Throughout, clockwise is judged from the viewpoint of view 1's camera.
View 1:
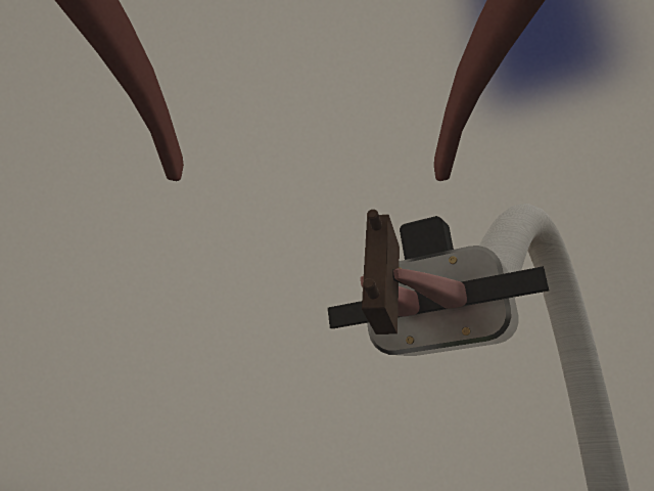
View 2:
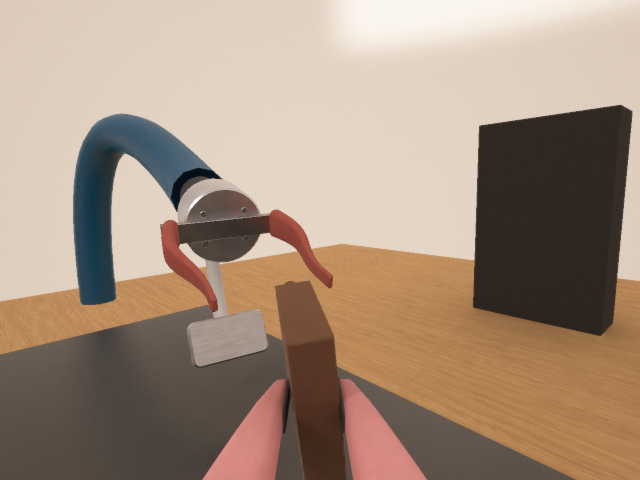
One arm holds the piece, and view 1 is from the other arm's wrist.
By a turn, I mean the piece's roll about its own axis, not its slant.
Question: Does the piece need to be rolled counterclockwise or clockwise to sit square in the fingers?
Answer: Counterclockwise
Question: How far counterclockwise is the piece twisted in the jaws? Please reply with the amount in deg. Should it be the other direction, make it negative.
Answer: -5
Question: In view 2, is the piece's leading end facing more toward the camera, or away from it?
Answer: Away
